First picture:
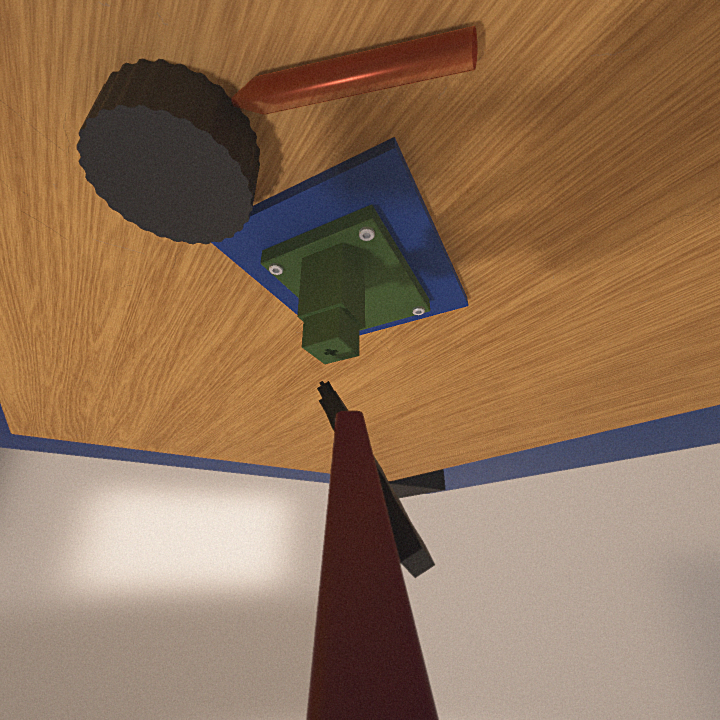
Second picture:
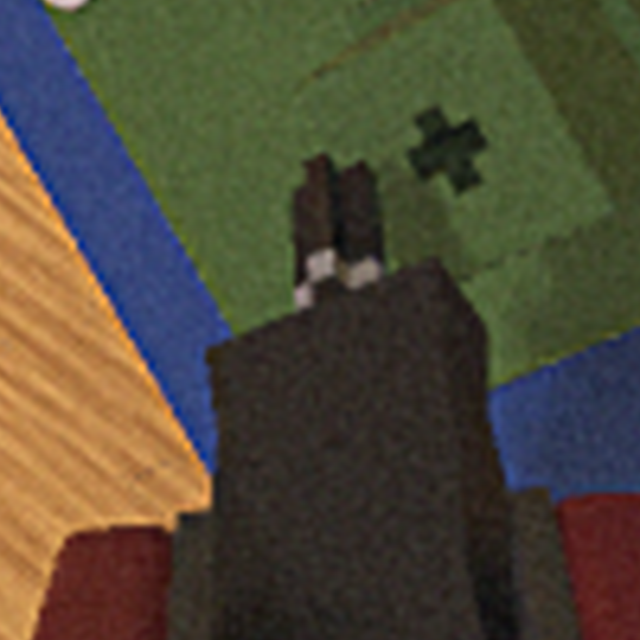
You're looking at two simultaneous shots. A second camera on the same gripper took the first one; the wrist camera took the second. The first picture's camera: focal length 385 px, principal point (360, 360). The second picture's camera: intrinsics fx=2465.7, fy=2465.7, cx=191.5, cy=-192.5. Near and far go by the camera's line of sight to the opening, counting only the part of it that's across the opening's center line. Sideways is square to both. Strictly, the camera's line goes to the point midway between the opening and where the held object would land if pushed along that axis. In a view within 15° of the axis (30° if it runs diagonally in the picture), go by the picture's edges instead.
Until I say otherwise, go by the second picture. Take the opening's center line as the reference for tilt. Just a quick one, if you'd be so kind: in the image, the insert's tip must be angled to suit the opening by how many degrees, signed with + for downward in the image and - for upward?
+34°
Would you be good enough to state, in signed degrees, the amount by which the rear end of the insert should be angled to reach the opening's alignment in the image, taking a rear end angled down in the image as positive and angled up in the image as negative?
-34°
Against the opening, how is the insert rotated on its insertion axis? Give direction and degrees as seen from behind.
Clockwise 10°
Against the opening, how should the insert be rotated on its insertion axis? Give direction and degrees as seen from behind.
Anticlockwise 10°
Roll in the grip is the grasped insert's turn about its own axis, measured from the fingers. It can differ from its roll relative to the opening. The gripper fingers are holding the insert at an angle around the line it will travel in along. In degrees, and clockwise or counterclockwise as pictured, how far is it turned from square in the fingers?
24 degrees, counterclockwise
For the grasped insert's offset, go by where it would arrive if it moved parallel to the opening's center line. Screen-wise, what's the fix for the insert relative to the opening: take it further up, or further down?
Take it further down on the screen.
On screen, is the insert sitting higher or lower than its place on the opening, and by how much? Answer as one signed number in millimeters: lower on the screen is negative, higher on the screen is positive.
+3.4 mm
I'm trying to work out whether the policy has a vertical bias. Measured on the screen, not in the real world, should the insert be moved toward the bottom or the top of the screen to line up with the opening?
Bottom
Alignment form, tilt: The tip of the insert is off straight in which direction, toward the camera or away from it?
The tip is off straight by 5° away from the camera.
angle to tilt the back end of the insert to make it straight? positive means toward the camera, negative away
-5°
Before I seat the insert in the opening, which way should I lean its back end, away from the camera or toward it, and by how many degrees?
Away from the camera, by 5 degrees.
